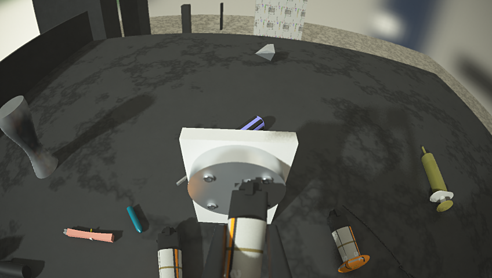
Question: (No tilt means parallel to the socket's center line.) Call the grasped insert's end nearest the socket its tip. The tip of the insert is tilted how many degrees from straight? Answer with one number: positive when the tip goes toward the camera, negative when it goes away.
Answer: +12°

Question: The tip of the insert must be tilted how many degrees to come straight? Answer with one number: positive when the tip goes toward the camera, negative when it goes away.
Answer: -12°

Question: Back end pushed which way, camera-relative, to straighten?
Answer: Toward the camera.

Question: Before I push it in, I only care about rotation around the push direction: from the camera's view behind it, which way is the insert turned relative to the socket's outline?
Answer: Counterclockwise

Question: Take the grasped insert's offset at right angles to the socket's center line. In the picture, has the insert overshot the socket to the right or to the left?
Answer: It has overshot to the right.

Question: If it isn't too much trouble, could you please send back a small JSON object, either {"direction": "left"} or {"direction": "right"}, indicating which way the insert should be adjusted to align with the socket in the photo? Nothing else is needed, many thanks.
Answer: {"direction": "left"}

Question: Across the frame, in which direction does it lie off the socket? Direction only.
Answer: right

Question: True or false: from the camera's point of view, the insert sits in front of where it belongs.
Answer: True

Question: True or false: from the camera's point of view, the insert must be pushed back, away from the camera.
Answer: True

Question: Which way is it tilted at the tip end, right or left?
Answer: right

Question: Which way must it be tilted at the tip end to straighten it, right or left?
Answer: left

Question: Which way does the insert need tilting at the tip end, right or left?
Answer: Left
